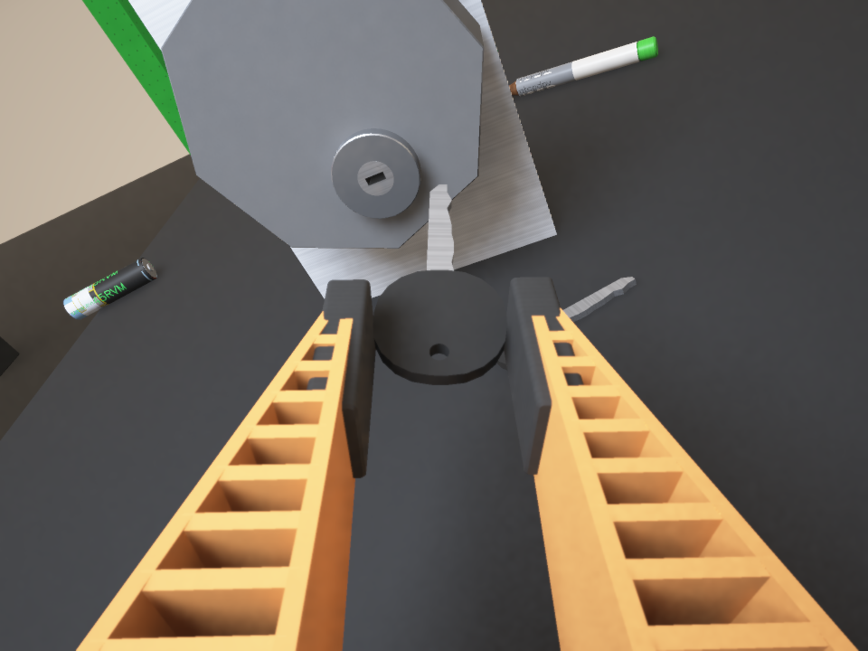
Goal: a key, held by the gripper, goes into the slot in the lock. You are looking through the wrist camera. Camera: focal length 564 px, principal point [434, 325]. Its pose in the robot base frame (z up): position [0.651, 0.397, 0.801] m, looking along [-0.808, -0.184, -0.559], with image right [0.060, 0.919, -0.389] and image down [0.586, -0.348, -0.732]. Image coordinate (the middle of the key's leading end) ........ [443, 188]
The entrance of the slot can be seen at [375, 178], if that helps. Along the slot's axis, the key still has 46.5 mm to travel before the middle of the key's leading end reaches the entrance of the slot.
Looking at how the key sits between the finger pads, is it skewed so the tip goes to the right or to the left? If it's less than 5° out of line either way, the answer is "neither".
neither

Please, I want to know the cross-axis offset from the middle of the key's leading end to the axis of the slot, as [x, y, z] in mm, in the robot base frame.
[-2.6, -28.5, -7.2]

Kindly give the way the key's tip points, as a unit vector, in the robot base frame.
[-0.95, 0.19, 0.23]

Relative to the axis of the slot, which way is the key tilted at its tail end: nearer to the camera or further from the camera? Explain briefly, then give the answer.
If it were straight, the key would be seen about 24° from end-on
It's seen about 39° from end-on
Its tail end leans 39 - 24 = 15° further from the camera, so its tip points nearer to the camera
Answer: further

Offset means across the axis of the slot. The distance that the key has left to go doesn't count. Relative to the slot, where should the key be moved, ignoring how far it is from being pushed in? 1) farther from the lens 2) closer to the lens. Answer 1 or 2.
1

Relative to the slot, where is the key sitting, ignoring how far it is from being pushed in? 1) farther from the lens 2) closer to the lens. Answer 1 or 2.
2

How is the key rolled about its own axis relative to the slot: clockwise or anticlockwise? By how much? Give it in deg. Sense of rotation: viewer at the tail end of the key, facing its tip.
23° clockwise

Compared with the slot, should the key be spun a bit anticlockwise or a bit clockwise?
anticlockwise

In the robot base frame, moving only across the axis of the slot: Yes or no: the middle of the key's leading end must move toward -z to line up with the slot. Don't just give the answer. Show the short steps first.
Move to the right ≈ -19.9 mm, along [0.08, 0.83, -0.55]
Move further from the camera ≈ 21.7 mm, along [-0.05, -0.55, -0.84]
z: -19.9 × -0.55 + 21.7 × -0.84 = -7.3 mm
Answer: yes

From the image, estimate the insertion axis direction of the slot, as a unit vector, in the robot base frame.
[-1.00, 0.09, 0.00]

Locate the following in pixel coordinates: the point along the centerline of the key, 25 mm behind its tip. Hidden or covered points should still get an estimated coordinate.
[441, 258]

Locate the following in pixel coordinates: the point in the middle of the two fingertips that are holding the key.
[440, 315]

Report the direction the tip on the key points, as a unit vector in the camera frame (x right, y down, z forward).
[0.02, -0.80, 0.61]

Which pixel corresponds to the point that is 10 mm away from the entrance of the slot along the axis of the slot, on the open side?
[372, 191]

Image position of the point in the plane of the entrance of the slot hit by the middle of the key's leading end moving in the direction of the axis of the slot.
[444, 127]
